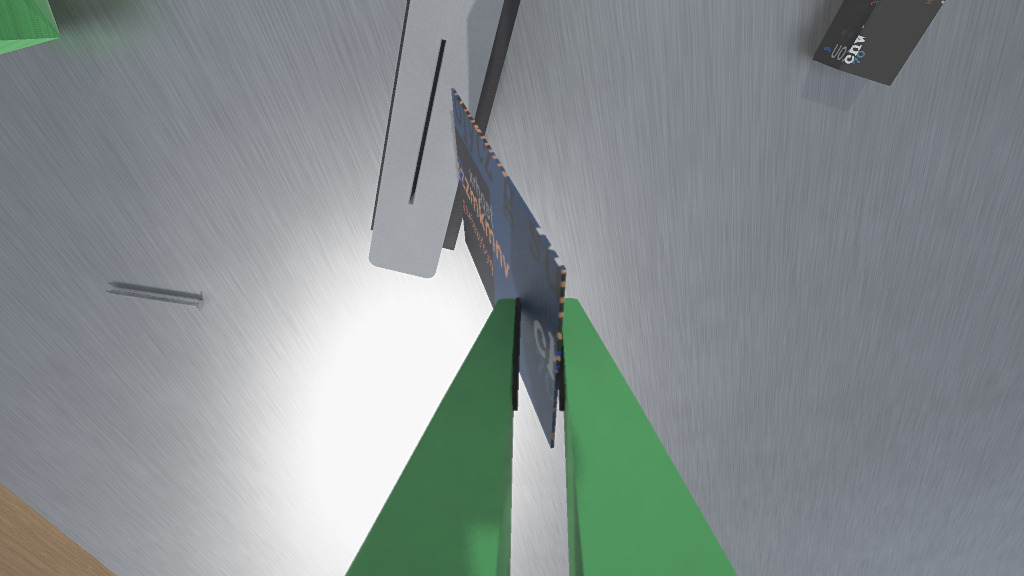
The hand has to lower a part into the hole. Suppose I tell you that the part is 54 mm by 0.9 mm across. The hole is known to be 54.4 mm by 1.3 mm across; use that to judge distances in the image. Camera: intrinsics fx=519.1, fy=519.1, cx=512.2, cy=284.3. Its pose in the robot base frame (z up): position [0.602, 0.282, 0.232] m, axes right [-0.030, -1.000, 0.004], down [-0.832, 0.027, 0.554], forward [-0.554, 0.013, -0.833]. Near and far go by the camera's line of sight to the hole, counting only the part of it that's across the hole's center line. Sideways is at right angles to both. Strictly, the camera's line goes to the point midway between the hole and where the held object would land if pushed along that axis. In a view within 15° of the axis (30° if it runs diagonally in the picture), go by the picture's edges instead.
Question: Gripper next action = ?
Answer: Tilt the part's back end 19° to the left, pivoting on its tip. Roll it 18° clockwise, as seen from its back end. Move the part 14 mm to the left and 7 mm nearer to the camera. Then slide it straight in.
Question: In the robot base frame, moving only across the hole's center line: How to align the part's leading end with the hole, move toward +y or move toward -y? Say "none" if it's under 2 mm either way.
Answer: +y
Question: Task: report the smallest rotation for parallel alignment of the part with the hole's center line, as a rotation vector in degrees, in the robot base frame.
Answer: [-17, 8, 0]
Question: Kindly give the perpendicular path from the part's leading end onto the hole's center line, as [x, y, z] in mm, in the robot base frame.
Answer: [11.7, 10.7, 0.0]
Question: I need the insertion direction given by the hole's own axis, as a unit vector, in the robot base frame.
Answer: [0.00, 0.00, -1.00]
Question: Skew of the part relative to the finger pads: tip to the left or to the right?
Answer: Left
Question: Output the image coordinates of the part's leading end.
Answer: x=460, y=172
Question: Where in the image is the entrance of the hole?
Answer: x=425, y=129
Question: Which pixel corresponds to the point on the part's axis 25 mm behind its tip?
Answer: x=480, y=213
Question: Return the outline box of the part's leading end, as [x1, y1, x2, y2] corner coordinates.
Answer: [451, 92, 467, 237]
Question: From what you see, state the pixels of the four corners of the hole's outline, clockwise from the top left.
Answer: x=440, y=42, x=445, y=44, x=413, y=201, x=409, y=200
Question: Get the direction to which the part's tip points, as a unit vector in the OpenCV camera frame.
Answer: [-0.30, -0.63, 0.72]
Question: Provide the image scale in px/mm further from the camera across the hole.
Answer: 3.0
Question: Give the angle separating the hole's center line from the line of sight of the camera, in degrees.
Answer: 19°
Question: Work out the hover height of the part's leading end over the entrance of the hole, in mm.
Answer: 8 mm
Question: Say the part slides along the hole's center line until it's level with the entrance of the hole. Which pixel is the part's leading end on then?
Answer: x=462, y=163
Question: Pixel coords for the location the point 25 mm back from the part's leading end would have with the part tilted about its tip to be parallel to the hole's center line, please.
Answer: x=452, y=206
